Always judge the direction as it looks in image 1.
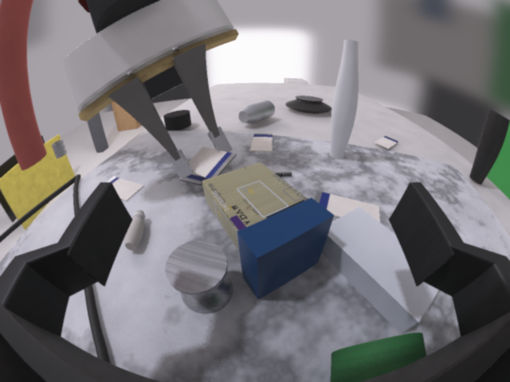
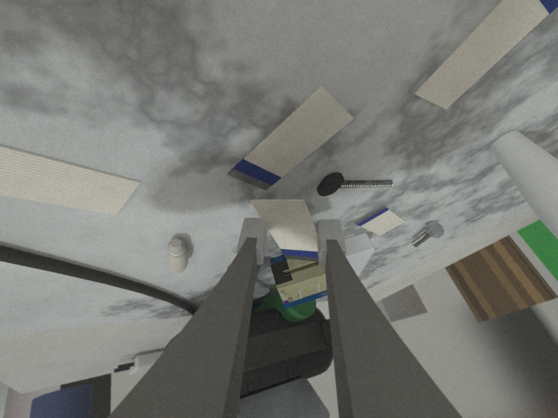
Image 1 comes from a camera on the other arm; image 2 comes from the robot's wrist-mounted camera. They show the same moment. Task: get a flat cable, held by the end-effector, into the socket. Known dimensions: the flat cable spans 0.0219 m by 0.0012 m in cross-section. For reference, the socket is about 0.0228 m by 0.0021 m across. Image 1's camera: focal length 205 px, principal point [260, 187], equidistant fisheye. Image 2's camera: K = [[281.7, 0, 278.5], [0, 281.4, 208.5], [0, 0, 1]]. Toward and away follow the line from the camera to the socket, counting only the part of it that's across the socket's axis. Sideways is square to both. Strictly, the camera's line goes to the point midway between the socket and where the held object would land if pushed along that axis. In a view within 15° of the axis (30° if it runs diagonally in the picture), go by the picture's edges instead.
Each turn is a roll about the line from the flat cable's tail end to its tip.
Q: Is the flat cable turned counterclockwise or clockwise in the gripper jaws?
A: Counterclockwise
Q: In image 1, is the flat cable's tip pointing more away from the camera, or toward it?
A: Toward
